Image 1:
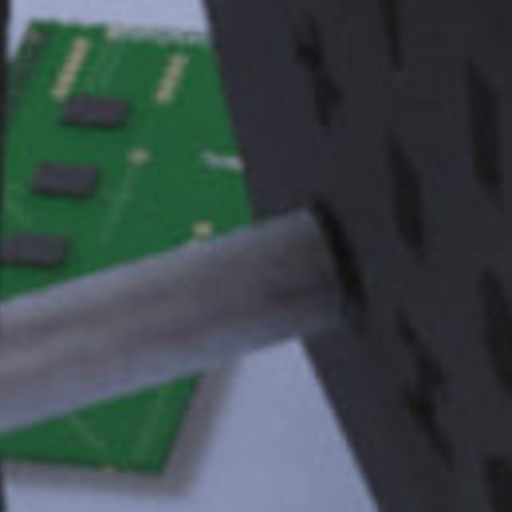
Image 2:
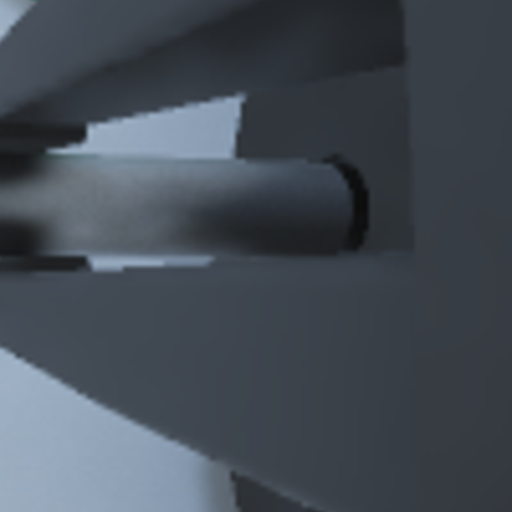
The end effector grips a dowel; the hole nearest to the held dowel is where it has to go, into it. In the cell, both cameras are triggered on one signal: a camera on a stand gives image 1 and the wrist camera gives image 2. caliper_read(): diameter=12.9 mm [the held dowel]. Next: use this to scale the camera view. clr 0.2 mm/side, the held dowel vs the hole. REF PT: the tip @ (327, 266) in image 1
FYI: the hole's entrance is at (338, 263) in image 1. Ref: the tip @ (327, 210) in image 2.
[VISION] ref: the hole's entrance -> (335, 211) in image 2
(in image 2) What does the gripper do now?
It's lined up and straight, so push it straight in.
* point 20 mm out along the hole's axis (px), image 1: (164, 317)
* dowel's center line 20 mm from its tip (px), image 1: (152, 321)
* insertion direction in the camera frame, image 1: [0.90, -0.30, 0.30]
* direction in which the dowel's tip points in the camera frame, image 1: [0.91, -0.30, 0.30]
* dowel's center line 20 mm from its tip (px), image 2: (205, 208)
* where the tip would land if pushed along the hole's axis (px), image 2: (335, 210)
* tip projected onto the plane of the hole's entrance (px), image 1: (338, 263)
